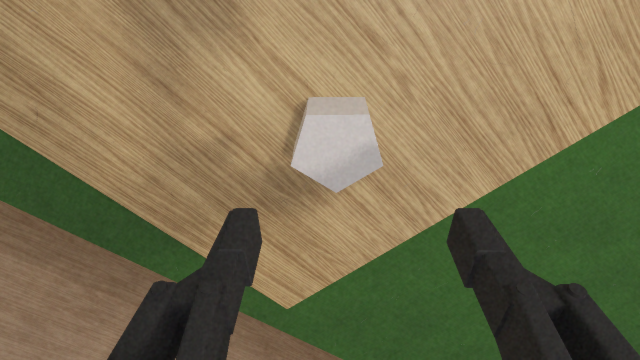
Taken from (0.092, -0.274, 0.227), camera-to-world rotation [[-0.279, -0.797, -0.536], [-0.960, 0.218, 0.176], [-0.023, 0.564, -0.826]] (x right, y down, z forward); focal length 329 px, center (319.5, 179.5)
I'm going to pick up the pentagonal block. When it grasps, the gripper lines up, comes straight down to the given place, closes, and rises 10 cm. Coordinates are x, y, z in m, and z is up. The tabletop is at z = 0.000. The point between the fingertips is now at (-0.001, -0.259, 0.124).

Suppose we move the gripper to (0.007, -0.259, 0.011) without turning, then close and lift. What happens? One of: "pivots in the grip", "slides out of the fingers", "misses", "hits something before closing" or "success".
success
